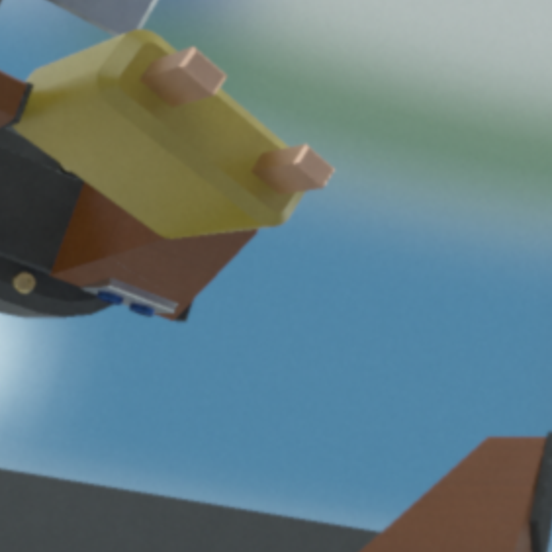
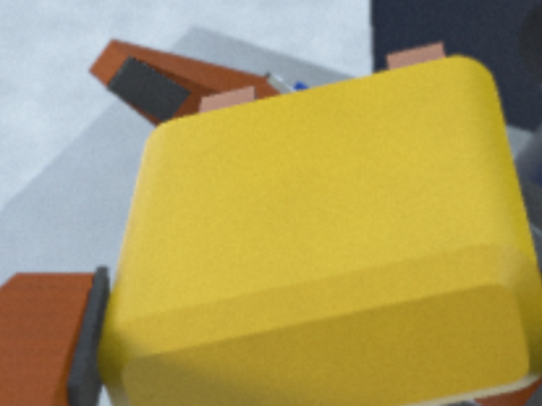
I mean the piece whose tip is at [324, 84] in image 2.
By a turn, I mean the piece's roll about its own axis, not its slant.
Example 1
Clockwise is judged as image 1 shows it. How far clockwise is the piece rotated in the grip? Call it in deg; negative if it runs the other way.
14
